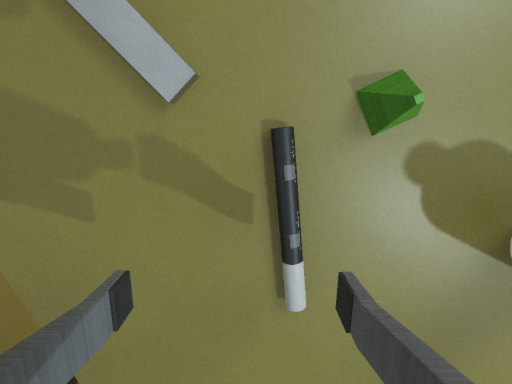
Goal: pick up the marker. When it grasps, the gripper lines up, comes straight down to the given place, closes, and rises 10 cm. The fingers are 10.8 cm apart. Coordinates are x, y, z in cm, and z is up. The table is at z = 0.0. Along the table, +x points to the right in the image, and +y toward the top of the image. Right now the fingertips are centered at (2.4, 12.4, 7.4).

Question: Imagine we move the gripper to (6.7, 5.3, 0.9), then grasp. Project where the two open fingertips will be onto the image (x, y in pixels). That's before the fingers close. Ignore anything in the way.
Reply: (228, 321) and (361, 322)

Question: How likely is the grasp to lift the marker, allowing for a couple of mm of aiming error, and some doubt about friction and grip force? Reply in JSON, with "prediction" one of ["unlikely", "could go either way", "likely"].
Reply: {"prediction": "unlikely"}

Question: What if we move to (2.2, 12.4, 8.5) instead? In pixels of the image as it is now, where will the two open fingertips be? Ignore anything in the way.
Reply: (119, 300) and (338, 302)

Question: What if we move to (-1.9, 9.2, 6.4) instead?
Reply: (72, 326) and (255, 327)

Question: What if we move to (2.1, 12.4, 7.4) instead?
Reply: (125, 288) and (330, 290)
